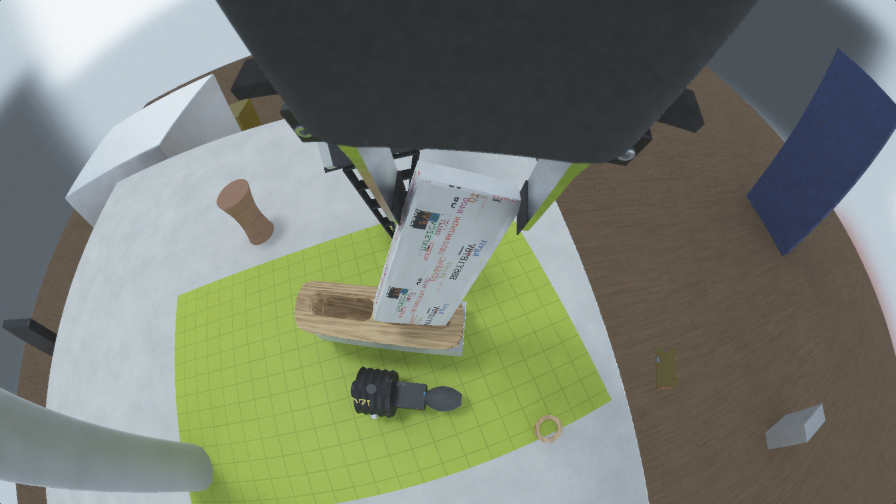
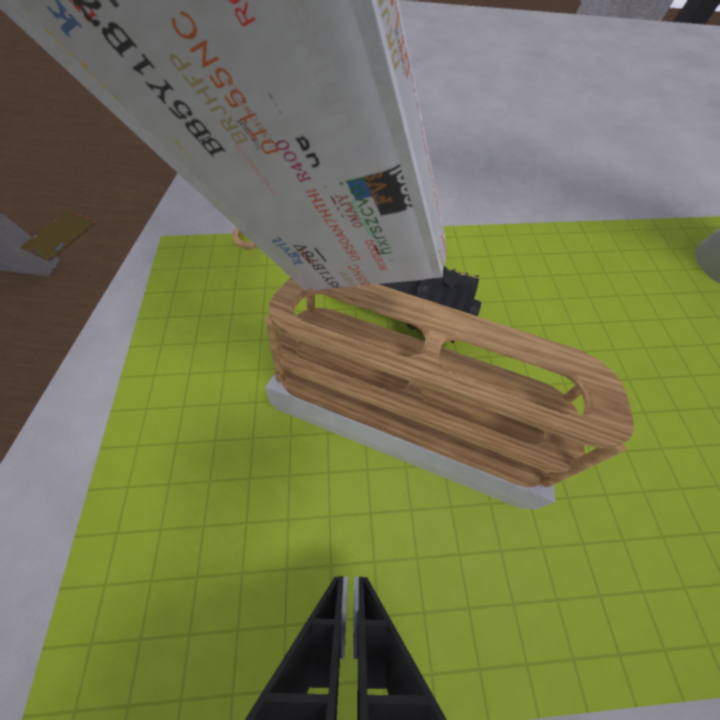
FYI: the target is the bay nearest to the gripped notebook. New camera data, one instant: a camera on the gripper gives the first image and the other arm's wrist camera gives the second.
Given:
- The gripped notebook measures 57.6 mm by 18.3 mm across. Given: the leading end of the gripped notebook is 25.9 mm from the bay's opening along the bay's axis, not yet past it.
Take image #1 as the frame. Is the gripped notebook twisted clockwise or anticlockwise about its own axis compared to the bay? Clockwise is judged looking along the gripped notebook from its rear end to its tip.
anticlockwise

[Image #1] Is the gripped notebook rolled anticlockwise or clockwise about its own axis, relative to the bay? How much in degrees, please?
anticlockwise, 9 degrees

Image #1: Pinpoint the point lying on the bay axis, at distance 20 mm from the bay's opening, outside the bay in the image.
(410, 311)

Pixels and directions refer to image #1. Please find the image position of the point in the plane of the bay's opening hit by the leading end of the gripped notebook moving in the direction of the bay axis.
(414, 317)

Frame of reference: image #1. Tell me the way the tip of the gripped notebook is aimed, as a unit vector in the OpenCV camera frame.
[-0.33, 0.66, 0.67]

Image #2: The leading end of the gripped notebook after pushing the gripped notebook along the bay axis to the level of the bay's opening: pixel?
(362, 314)

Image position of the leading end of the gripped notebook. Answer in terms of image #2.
(370, 265)

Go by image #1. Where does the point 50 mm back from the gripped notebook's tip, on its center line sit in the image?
(427, 275)

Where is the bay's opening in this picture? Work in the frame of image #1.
(414, 313)

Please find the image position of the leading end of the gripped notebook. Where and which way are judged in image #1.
(409, 314)

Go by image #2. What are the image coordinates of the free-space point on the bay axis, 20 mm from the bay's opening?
(365, 282)

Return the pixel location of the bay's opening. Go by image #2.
(360, 319)

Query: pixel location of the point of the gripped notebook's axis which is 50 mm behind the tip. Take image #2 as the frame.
(297, 145)

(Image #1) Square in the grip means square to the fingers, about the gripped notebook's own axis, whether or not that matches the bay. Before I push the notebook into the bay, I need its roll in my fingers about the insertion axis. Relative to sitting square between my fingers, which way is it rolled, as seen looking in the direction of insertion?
Counterclockwise

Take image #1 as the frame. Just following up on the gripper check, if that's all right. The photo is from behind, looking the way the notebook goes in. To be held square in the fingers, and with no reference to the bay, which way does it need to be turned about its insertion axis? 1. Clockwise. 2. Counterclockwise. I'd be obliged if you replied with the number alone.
1

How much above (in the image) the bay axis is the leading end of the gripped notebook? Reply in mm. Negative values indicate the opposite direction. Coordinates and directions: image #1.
-3.3

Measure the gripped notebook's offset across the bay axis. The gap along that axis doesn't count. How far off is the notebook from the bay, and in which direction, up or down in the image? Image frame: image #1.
3.3 mm down

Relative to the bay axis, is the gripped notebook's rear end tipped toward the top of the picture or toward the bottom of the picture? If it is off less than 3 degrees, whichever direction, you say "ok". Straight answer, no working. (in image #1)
up

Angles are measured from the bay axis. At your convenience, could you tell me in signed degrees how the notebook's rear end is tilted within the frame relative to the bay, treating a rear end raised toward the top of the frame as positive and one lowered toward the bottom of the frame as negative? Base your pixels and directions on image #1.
+26°

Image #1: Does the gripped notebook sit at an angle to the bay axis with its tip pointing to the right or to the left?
left

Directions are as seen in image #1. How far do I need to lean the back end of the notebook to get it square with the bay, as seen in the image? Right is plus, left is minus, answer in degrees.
-22°

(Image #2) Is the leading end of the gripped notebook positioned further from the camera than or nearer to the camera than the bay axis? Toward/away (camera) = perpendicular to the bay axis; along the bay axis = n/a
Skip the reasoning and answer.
further

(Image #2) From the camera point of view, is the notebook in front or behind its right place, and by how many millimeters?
Behind, 3.2 mm
